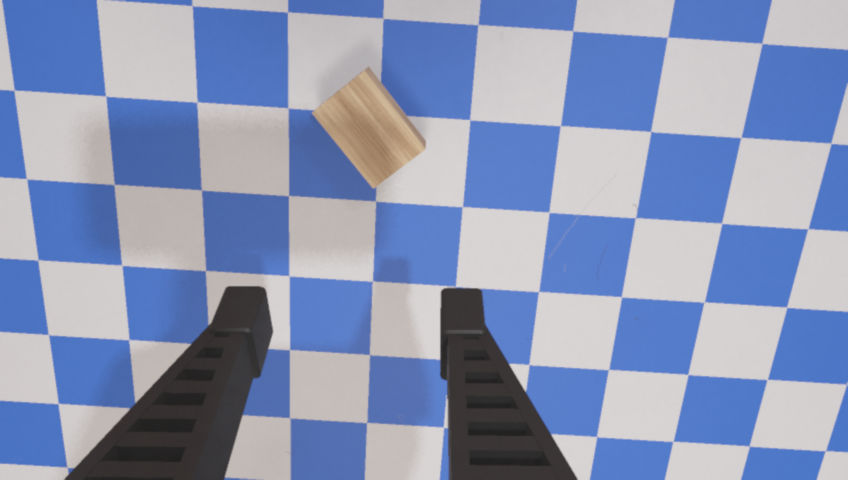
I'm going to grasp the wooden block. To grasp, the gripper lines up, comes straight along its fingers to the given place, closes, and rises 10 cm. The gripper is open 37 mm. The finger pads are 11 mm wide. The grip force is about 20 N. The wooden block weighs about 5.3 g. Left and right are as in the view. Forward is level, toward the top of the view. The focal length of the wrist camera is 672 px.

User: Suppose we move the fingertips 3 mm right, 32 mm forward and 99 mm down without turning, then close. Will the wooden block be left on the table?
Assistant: Yes

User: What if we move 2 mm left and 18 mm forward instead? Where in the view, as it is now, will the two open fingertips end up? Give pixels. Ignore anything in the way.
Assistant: (254, 232) and (431, 233)

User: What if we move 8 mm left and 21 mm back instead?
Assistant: (241, 391) and (403, 393)

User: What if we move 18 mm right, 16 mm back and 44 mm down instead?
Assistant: (374, 294) and (502, 295)
